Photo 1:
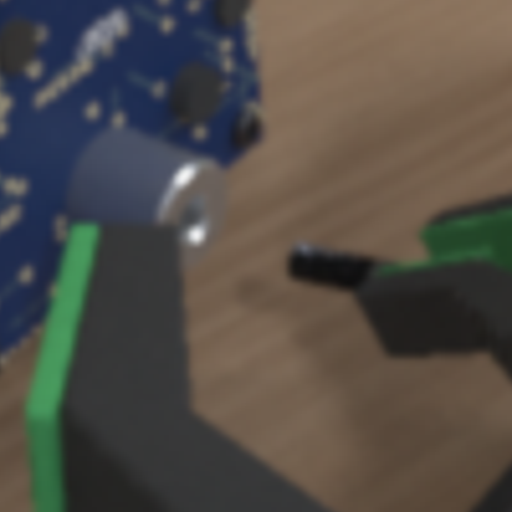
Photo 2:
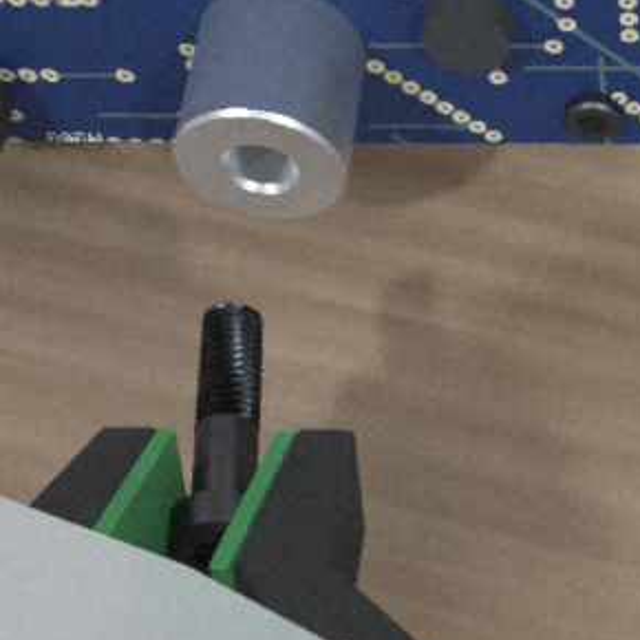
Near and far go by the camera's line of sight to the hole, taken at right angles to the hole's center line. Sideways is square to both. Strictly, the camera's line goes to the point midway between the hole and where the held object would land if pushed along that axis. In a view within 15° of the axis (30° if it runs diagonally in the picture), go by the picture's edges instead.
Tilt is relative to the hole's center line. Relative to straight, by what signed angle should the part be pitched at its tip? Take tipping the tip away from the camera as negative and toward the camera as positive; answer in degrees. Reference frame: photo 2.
+8°

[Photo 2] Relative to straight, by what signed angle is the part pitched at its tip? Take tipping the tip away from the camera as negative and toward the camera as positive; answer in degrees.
-8°

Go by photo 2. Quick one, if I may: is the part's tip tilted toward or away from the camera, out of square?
Away

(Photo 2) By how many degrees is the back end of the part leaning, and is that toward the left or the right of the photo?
6°, toward the right.

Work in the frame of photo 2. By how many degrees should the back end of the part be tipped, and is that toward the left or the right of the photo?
6°, toward the left.

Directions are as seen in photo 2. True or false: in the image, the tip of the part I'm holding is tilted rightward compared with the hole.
False
